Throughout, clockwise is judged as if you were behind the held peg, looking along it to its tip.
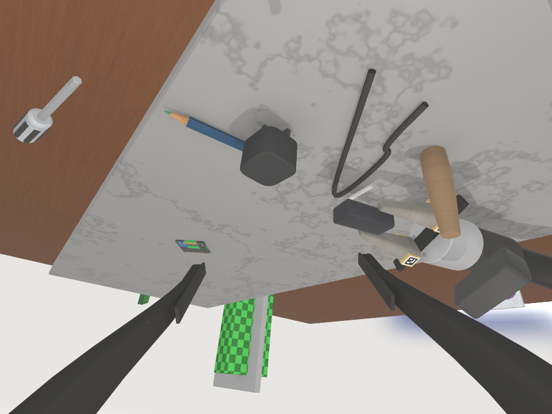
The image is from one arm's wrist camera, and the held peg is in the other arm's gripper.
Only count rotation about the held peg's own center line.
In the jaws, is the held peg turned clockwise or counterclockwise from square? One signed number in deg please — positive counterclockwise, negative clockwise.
+24
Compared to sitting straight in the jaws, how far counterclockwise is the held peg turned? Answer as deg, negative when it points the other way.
+24
